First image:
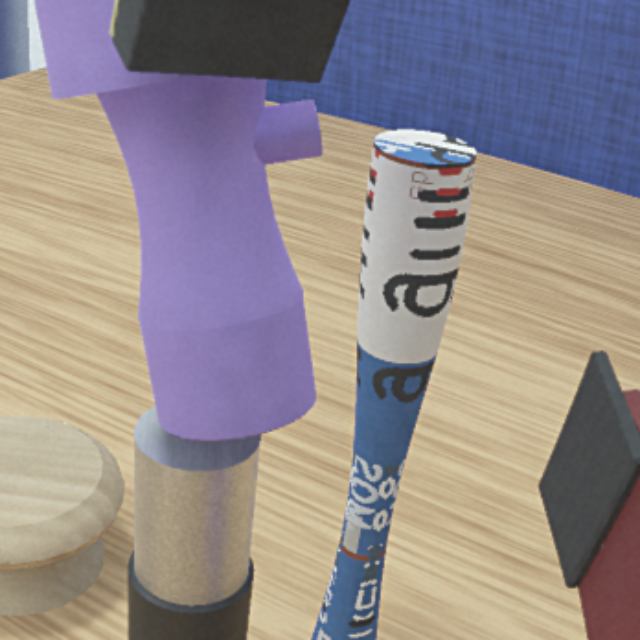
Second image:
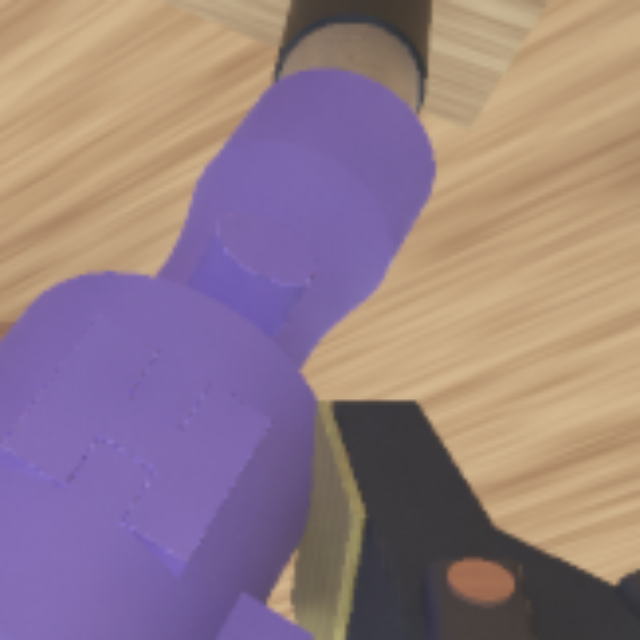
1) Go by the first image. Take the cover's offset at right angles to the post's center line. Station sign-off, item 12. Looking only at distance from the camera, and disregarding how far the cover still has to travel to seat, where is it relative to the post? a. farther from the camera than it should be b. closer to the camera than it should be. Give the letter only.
a
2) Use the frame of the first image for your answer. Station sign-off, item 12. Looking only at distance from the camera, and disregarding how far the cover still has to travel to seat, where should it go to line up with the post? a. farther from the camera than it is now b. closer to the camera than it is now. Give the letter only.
b
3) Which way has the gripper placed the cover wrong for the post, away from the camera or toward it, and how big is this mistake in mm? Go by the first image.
Away from the camera, 1.7 mm.
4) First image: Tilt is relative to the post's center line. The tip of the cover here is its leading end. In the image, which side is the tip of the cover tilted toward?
Right
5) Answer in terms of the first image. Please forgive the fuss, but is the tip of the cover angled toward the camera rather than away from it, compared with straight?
Yes
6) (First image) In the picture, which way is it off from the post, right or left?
right
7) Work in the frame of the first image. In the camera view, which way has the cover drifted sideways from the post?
To the right
